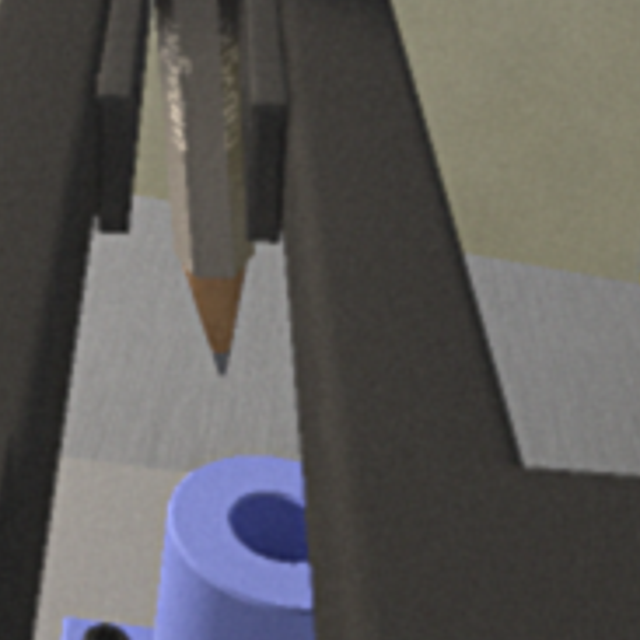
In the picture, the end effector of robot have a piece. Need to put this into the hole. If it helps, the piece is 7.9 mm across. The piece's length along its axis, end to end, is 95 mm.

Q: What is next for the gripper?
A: Swing the piece's rear end 8° right and 12° away from the camera, pivoting on its leading end. Move the piece 7.6 mm right and 2.3 mm toward the camera. Then slide it straight in.
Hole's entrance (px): (280, 526)
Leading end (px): (222, 373)
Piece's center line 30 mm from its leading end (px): (205, 123)
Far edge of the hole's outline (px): (282, 495)
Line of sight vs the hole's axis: 54°
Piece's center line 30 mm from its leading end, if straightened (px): (254, 97)
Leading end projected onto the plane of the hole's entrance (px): (208, 495)
